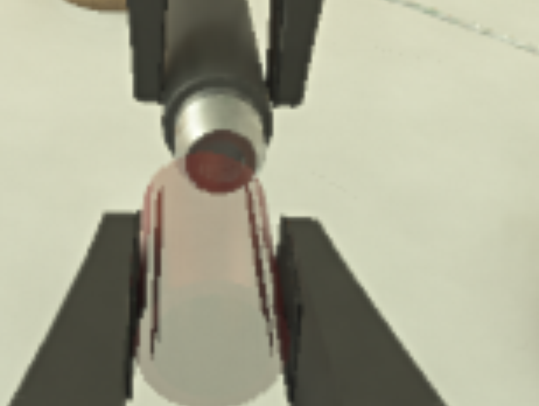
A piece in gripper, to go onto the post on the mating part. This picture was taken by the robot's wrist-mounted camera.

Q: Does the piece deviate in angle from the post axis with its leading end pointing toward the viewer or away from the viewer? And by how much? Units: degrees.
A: 0°
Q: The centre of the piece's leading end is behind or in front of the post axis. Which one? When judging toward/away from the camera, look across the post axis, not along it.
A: behind
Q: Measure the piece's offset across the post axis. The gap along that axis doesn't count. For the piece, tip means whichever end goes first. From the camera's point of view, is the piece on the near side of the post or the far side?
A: The far side.
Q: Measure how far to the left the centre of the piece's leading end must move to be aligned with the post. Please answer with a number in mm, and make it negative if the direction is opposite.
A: -4
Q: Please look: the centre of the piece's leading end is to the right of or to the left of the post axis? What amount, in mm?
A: 4 mm left
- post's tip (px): (221, 162)
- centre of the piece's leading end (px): (204, 207)
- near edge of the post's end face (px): (219, 129)
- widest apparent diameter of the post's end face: 73 px
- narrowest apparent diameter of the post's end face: 65 px
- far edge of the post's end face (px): (223, 194)
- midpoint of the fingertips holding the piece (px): (208, 258)
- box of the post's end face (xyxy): [185, 129, 257, 194]
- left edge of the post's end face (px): (185, 165)
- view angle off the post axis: 28°
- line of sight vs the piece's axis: 31°
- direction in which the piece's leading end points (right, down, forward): [-0.04, -0.30, 0.95]
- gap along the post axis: 6 mm
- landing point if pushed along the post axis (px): (203, 190)
